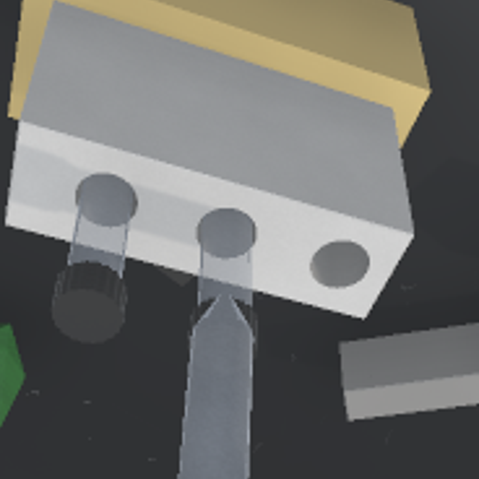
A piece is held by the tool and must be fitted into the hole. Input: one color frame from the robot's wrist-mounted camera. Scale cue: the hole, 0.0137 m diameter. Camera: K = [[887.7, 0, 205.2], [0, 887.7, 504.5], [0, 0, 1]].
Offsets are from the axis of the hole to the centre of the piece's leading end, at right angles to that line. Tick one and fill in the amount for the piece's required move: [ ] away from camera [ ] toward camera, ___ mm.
Away from camera, 23.6 mm
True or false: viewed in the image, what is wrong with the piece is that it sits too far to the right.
False
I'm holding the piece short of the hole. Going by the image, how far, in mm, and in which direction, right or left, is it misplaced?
23.9 mm, left
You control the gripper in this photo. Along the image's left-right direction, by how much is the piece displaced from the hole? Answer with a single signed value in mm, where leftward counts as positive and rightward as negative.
+23.9 mm
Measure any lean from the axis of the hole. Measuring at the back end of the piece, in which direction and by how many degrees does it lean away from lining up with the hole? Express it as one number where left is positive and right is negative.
+1.6°
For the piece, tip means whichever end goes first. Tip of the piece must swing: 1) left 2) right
1
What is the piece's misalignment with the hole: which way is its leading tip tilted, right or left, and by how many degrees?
Right, 1.6 degrees
